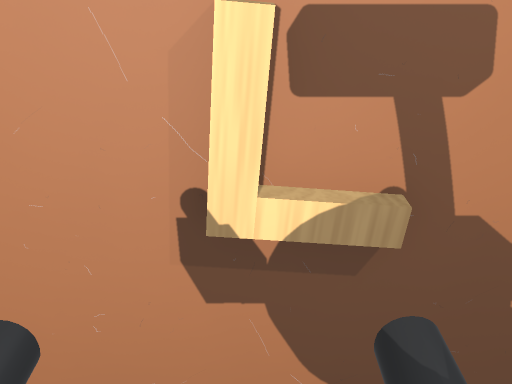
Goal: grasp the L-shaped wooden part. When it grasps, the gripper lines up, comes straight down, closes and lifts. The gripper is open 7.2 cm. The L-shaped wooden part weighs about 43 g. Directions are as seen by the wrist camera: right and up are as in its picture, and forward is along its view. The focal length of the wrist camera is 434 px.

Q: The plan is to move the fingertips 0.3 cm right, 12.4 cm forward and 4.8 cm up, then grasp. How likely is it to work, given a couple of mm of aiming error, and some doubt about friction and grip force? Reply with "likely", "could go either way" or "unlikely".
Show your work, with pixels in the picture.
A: Open fingertips: (168, 162) and (312, 161)
Their height above the table: 0.6 cm
Way in: clear.
The fingers overlap it by 0.9 cm from their tips.
Width at the pads: 2.4 cm
Once gripped, the pads press on it about 5° from head-on.
Weight: about 43 g
Center of mass: (277, 167), 2.1 cm horizontally from the middle of where it's gripped
The pads can hold that.
Answer: likely
